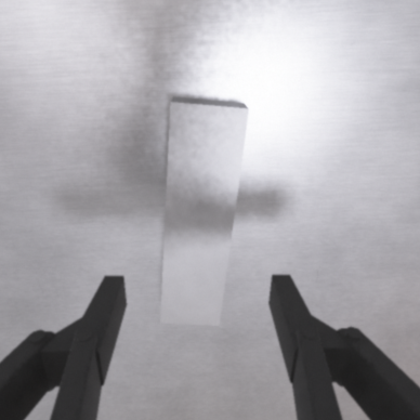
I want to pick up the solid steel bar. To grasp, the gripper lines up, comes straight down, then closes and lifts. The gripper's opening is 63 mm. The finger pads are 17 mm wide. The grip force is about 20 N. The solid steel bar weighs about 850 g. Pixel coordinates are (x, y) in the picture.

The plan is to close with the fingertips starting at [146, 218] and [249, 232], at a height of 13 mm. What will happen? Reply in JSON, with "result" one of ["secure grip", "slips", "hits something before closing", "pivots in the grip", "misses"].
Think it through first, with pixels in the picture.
Way in: clear.
The fingers overlap it by 5 mm from their tips.
Width at the pads: 40 mm
Once gripped, the pads press on it about 5° from head-on.
Weight: about 850 g
Center of mass: [198, 223], 1 mm horizontally from the middle of where it's gripped
The pads can hold that.
Answer: {"result": "secure grip"}
